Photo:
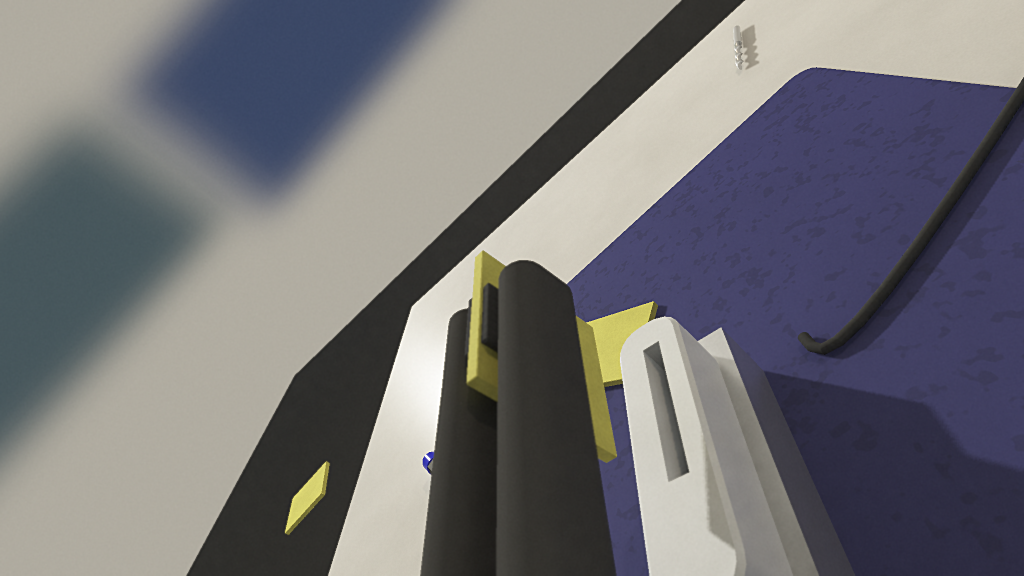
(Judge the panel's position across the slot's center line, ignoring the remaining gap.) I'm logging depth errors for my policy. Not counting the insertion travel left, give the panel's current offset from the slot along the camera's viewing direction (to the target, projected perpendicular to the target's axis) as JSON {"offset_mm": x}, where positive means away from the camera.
{"offset_mm": 5.6}

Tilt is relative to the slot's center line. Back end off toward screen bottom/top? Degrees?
Toward screen bottom, 6°

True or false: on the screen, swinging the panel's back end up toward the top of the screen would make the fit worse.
False

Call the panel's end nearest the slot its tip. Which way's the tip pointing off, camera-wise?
Away from the camera.

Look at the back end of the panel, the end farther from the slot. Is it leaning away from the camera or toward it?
Toward it

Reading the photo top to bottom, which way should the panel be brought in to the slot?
Toward the top
